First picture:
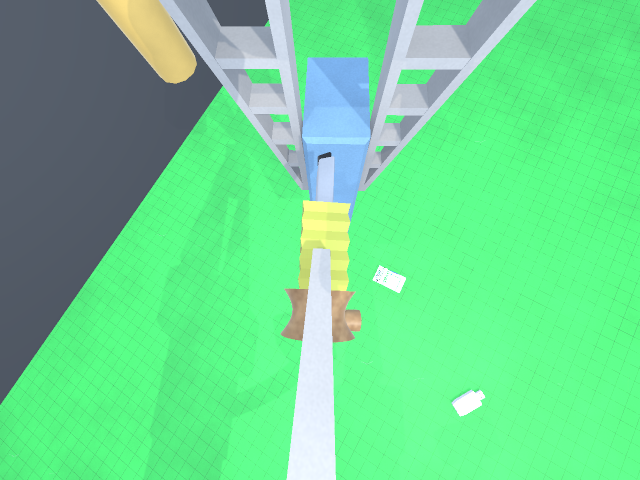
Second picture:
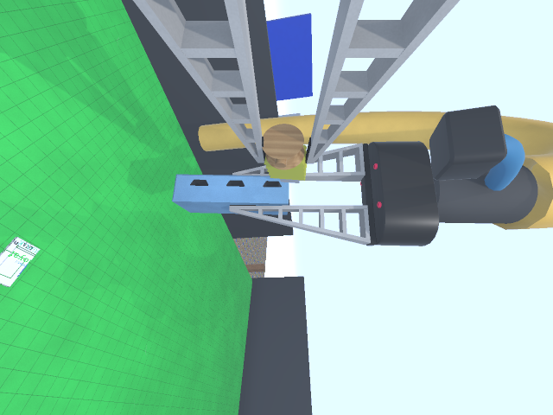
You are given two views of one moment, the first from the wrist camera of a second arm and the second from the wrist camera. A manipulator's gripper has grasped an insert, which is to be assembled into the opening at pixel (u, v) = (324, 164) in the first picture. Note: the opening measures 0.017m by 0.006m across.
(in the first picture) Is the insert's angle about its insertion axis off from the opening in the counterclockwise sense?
No.
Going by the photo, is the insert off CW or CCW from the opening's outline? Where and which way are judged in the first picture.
It's off 6° CW.
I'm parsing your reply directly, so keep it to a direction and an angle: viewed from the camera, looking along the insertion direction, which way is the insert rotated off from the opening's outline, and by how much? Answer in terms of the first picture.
clockwise 6°
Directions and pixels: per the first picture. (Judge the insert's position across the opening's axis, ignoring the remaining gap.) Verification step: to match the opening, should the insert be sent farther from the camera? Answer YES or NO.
YES
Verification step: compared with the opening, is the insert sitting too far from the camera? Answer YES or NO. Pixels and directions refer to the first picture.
NO
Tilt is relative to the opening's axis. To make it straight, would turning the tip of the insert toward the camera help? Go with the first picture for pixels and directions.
No
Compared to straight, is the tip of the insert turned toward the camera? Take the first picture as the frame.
Yes
